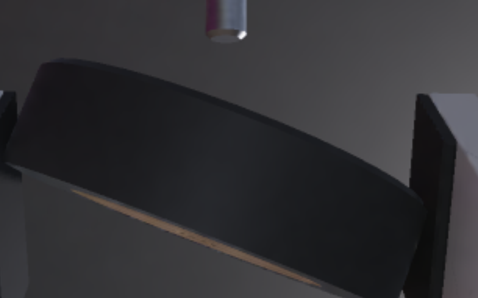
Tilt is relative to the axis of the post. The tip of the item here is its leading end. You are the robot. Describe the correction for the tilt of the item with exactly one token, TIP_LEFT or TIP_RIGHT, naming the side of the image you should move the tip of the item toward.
TIP_LEFT
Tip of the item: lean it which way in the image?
Left
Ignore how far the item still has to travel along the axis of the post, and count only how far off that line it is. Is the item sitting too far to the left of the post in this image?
No
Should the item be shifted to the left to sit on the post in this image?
Yes
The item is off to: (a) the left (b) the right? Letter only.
b
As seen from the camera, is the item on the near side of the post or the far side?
far
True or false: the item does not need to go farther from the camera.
True
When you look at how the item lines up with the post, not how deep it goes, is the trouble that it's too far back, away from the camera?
Yes
